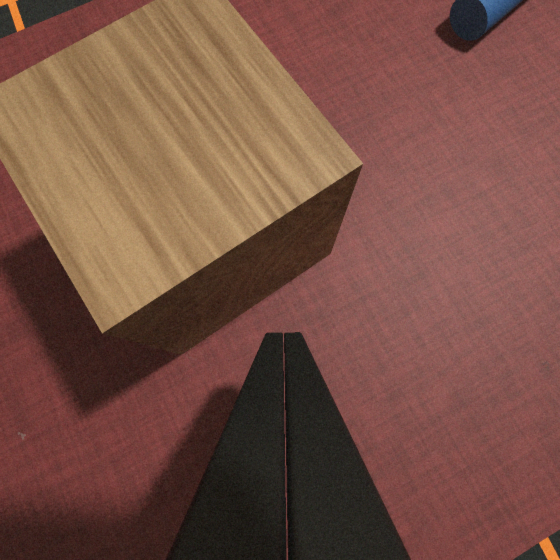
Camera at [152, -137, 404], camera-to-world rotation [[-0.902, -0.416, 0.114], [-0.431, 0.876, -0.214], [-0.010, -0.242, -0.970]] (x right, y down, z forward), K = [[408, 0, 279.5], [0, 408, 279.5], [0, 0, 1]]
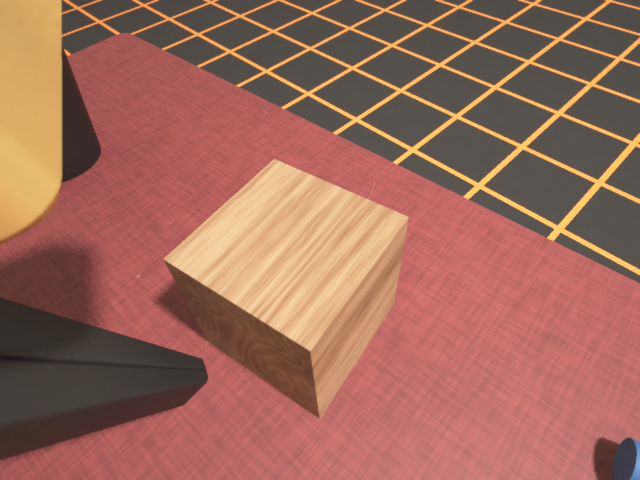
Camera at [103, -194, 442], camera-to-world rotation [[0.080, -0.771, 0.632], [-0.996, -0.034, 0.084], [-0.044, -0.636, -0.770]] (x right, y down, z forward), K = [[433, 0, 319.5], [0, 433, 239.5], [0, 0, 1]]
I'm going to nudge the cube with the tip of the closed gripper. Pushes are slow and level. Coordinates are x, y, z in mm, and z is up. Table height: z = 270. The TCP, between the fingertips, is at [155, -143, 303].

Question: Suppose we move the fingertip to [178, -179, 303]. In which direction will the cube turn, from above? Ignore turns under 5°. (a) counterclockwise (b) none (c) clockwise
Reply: a

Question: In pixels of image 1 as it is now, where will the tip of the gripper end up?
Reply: [263, 193]

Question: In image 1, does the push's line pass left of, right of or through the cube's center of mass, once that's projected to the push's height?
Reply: Right of it

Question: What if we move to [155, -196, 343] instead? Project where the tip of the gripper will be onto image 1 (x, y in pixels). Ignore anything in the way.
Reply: [412, 62]

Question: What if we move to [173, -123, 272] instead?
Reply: [203, 394]

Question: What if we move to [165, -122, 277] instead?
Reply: [221, 409]
